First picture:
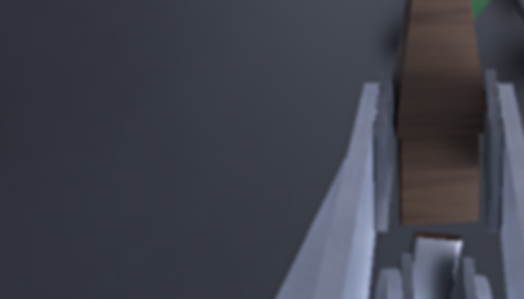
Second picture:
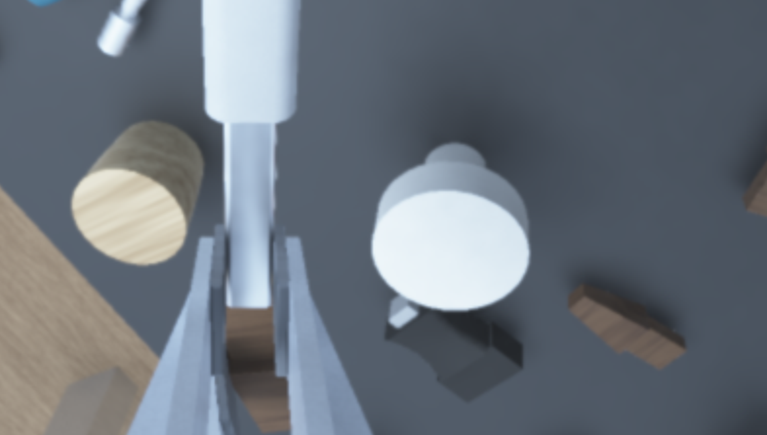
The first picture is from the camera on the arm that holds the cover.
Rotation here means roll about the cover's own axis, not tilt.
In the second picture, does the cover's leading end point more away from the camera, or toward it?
toward
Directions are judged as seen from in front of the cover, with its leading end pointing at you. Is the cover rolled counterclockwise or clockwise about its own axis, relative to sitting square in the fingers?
clockwise
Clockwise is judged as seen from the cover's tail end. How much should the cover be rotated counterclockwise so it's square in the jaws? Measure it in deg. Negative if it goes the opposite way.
-7
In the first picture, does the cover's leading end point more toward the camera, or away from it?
away
